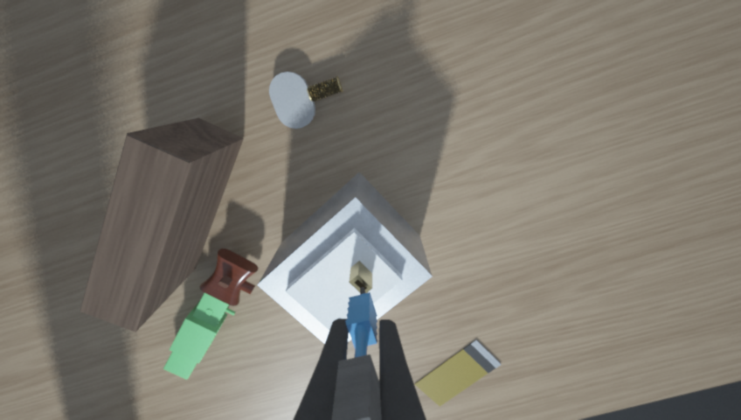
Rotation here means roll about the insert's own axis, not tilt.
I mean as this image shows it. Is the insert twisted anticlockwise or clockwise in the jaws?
anticlockwise
